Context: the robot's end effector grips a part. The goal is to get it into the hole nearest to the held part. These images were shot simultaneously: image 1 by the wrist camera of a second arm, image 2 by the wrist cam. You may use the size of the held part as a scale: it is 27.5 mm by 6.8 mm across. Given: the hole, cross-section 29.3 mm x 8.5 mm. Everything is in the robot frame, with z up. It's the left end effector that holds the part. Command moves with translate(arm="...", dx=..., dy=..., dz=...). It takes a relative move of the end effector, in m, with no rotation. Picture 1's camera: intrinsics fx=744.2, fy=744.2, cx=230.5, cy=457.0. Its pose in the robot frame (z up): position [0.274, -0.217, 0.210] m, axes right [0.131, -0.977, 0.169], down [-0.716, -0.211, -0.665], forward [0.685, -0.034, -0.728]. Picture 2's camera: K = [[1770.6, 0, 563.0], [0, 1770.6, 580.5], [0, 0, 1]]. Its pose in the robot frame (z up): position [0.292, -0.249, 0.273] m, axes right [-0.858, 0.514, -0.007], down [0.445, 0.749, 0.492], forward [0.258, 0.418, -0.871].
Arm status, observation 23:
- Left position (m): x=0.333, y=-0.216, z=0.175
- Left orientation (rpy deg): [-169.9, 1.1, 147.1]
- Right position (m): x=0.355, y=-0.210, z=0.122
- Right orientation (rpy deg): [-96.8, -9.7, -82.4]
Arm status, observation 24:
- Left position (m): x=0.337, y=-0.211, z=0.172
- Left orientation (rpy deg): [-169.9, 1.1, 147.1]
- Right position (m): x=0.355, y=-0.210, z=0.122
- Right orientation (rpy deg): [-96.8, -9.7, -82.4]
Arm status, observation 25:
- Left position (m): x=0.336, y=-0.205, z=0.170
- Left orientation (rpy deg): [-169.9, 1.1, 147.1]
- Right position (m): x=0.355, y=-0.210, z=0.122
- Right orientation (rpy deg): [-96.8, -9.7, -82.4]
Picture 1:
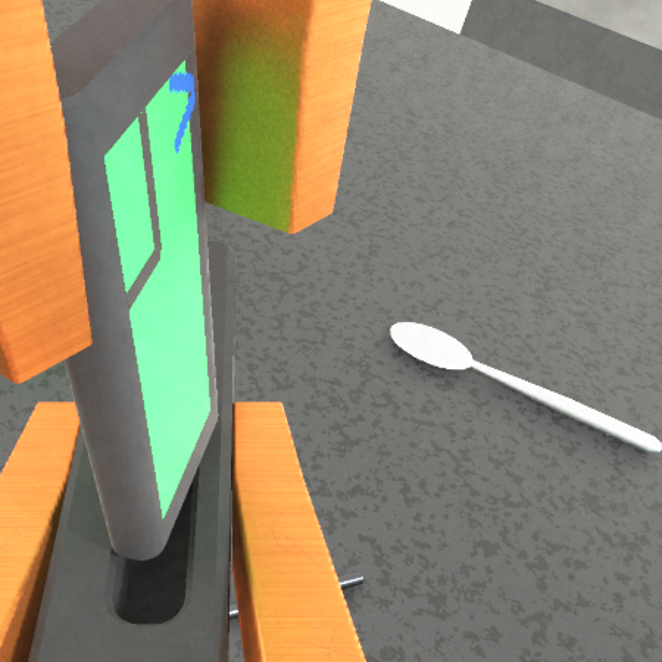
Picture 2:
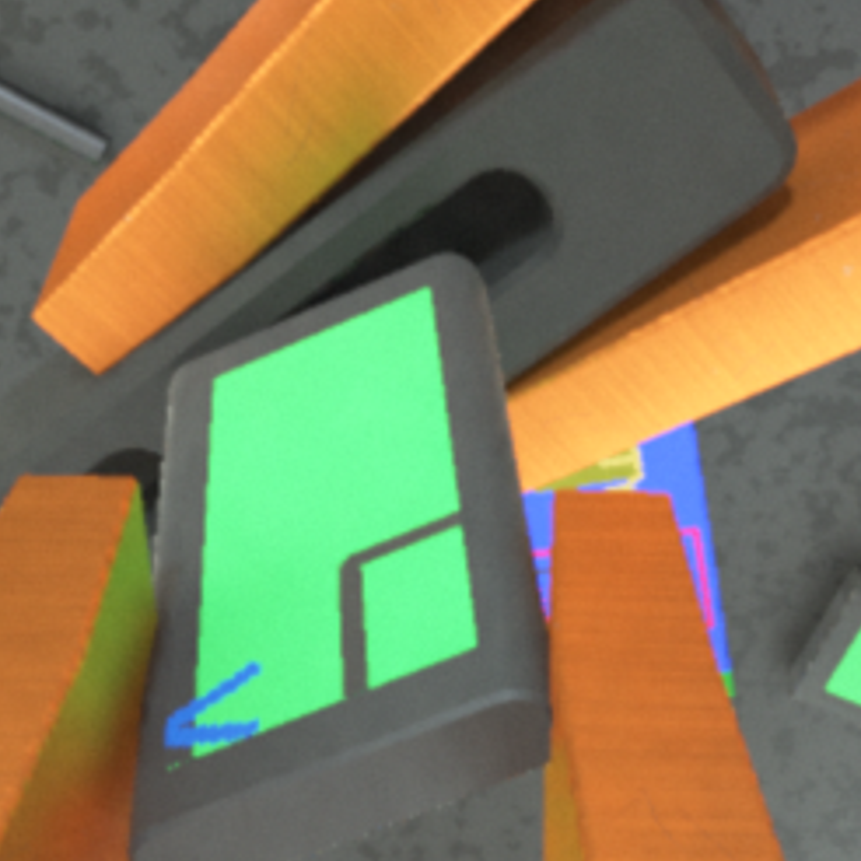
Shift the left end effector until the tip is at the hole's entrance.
translate(arm="left", dx=-0.007, dy=0.000, dz=-0.001)
